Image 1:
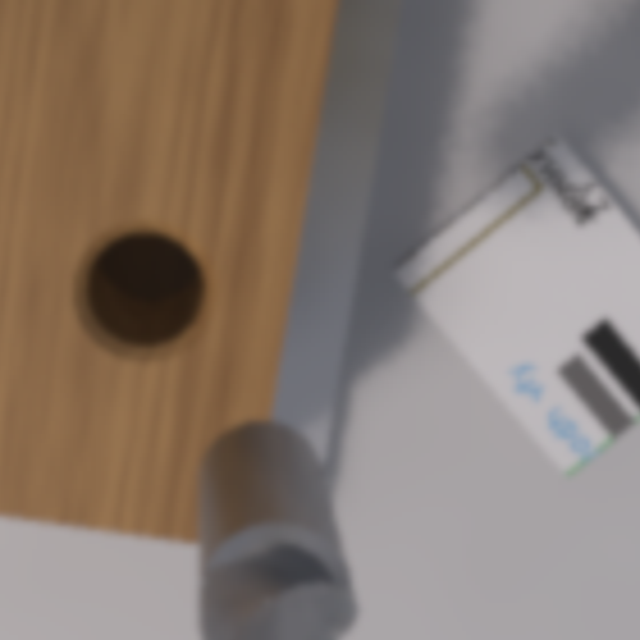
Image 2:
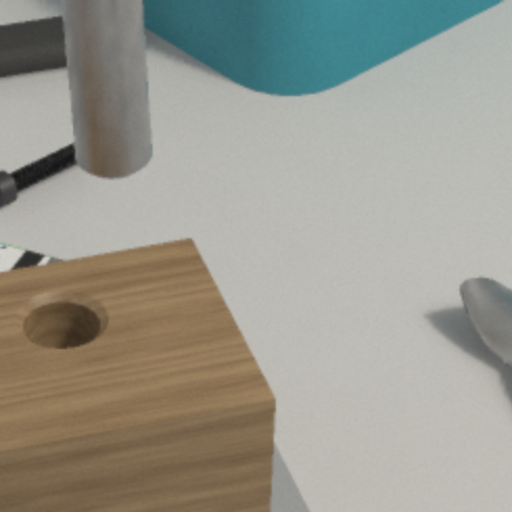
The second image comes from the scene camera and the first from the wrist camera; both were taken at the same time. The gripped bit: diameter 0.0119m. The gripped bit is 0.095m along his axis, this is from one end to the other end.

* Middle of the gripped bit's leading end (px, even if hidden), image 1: (260, 479)
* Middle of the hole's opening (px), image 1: (145, 291)
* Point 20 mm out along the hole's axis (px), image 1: (139, 336)
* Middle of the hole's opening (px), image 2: (61, 319)
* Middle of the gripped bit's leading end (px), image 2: (114, 160)
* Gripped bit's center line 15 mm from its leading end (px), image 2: (108, 79)
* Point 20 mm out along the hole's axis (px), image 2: (59, 213)
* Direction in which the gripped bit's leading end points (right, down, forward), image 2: [0.09, 0.70, 0.71]
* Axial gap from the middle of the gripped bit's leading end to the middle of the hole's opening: 18 mm
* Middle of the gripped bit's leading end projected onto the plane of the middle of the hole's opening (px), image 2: (114, 256)
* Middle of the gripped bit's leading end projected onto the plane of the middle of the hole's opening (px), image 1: (257, 428)
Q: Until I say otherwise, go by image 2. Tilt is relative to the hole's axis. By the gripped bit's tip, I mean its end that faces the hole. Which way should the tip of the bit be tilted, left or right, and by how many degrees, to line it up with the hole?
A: Left, 4 degrees
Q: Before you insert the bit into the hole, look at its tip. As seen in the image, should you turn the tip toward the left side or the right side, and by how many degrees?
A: The left side, 4 degrees
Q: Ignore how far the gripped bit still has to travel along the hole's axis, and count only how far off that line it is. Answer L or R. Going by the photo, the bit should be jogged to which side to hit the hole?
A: L
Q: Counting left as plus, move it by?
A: 8 mm
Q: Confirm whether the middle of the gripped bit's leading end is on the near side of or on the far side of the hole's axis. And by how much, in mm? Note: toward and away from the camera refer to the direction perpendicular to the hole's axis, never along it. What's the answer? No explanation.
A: 16 mm to the far side
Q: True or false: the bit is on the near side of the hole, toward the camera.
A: False
